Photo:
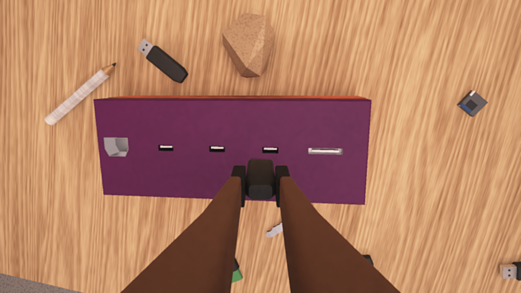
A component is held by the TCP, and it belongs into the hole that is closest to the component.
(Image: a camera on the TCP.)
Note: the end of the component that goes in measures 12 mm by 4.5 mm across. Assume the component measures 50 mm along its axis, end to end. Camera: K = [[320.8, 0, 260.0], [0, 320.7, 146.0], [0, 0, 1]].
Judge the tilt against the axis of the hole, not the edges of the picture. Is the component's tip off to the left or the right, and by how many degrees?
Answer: The left, 7°
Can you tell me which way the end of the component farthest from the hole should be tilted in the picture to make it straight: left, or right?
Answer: Left
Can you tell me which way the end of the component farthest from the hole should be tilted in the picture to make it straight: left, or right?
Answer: Left
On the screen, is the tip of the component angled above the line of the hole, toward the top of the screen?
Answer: Yes
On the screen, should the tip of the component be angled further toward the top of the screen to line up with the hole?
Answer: No
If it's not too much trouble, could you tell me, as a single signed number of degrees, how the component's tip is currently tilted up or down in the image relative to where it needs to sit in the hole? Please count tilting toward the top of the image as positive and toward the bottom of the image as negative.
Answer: +3°
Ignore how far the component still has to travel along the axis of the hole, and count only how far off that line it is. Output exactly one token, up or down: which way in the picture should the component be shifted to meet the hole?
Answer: down
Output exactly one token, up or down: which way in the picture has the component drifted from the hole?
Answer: up
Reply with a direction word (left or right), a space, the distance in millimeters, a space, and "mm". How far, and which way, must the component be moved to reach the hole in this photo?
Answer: right 2.5 mm
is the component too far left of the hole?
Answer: yes
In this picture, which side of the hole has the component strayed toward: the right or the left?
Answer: It has strayed toward the left.
